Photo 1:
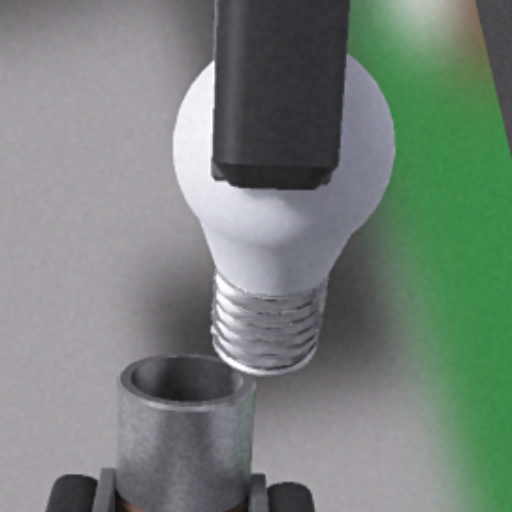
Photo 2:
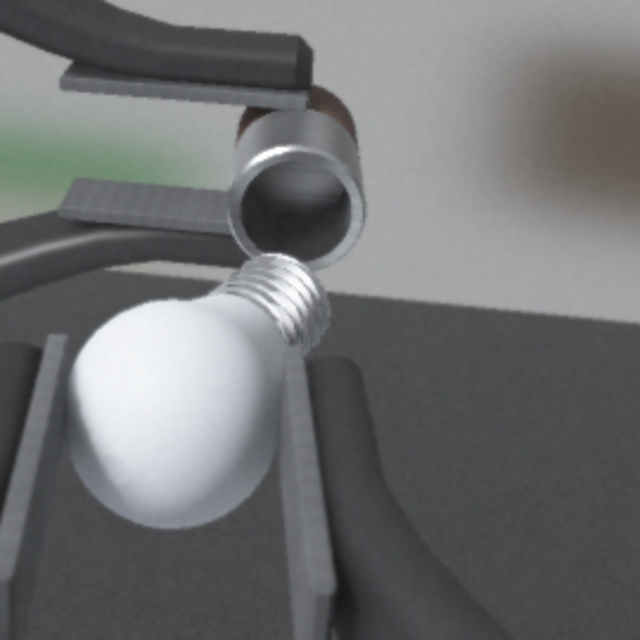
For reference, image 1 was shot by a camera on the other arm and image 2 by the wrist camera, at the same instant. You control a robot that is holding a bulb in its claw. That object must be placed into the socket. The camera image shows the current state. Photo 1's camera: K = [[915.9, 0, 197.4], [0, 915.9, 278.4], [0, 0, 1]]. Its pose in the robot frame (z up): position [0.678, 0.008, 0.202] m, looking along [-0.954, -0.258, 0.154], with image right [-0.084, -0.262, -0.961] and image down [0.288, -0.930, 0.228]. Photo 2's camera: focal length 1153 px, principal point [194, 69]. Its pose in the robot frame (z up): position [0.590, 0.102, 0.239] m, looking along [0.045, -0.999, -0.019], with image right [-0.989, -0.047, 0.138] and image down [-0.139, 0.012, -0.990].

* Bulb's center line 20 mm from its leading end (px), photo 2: [197, 386]
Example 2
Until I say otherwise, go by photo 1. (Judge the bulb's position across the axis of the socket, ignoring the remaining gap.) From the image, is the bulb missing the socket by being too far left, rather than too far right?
No
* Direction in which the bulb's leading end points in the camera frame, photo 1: [-0.02, 0.76, 0.65]
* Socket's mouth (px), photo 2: [296, 212]
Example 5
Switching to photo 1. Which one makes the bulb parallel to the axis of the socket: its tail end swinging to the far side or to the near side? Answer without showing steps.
Far side
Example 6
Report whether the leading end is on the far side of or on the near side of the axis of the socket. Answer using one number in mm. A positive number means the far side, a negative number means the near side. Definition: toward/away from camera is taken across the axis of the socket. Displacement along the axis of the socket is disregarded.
-0.5
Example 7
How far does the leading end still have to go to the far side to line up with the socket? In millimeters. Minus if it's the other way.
0.5
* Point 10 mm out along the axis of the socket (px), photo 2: [295, 252]
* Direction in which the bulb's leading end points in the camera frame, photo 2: [0.48, -0.25, 0.84]
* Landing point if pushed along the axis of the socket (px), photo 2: [283, 278]
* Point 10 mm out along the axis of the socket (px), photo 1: [189, 293]
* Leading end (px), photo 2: [283, 300]
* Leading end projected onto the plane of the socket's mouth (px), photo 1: [261, 384]
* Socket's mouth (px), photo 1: [186, 378]
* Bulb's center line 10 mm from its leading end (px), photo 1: [271, 271]
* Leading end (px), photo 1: [264, 340]
